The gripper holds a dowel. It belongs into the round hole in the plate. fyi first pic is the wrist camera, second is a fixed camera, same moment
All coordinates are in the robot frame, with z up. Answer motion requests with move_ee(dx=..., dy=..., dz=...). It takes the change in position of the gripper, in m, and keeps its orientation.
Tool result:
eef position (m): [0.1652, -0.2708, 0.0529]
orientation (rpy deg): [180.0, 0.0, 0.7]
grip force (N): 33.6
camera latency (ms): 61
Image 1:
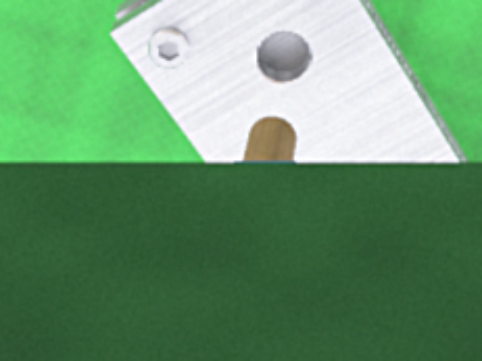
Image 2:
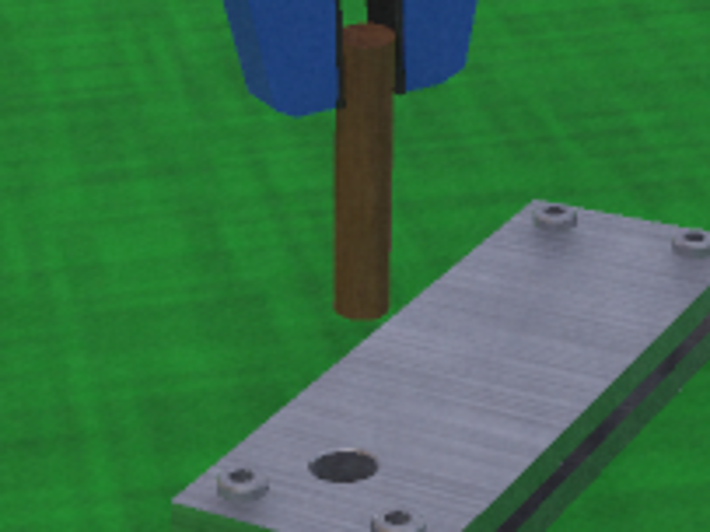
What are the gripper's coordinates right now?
[0.1652, -0.2708, 0.0529]

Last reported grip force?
33.6 N
